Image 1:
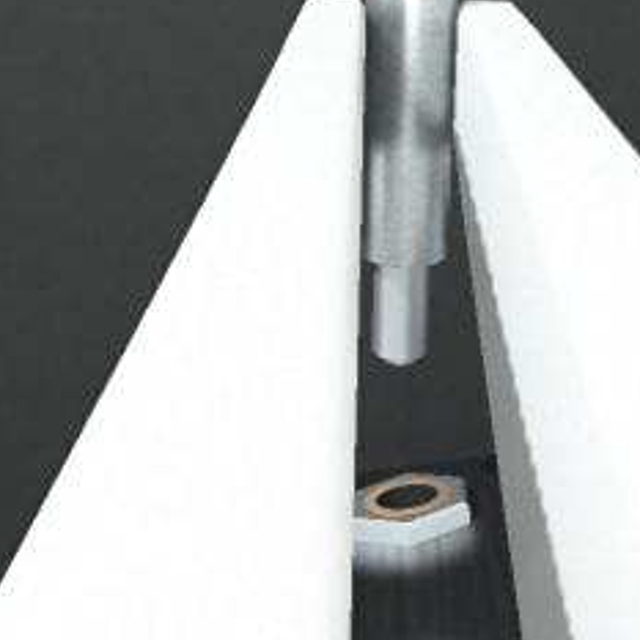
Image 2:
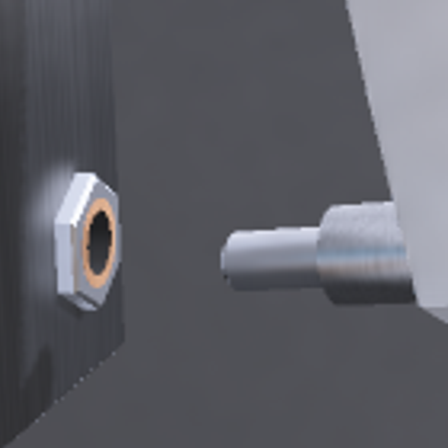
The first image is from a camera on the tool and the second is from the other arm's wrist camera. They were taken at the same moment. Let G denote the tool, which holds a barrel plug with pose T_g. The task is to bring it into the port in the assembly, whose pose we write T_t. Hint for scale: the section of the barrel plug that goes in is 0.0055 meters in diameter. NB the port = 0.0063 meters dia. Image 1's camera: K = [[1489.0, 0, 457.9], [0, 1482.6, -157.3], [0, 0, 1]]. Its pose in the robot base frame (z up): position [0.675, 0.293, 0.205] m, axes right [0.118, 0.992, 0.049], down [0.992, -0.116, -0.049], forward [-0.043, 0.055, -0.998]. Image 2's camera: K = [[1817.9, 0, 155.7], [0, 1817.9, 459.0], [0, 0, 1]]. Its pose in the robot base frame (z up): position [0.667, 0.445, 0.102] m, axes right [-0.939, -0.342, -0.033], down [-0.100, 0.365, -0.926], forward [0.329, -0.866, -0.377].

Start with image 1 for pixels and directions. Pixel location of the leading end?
[399, 355]
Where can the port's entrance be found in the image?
[407, 496]
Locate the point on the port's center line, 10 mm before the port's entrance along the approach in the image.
[395, 394]
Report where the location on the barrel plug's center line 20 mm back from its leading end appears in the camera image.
[406, 160]
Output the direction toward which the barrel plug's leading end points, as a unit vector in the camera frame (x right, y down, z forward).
[-0.04, 0.99, 0.11]
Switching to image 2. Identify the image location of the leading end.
[230, 262]
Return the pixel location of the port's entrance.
[99, 242]
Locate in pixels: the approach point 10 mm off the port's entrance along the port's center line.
[198, 249]
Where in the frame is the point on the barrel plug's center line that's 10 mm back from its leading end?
[328, 256]
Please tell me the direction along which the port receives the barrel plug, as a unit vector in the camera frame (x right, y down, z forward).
[-0.94, -0.10, 0.33]
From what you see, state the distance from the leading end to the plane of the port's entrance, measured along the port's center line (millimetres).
13.4 mm
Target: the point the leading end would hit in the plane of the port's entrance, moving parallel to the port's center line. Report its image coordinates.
[96, 253]
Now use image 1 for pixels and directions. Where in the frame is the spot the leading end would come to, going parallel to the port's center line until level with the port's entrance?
[414, 492]
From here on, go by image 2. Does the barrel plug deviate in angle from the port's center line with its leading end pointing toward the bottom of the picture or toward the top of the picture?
Down
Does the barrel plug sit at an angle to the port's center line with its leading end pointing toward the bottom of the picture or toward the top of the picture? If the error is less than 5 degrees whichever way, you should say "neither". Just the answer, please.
Down
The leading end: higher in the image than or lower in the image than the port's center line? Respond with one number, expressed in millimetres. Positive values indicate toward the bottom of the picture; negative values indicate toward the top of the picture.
1.0
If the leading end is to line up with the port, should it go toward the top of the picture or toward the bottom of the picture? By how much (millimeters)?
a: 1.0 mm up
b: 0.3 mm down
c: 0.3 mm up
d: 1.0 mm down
a
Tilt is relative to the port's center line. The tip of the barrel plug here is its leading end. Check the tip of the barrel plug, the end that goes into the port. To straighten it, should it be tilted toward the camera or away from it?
Toward the camera
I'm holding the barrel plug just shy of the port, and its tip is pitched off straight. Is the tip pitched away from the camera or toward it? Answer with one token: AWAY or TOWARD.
AWAY
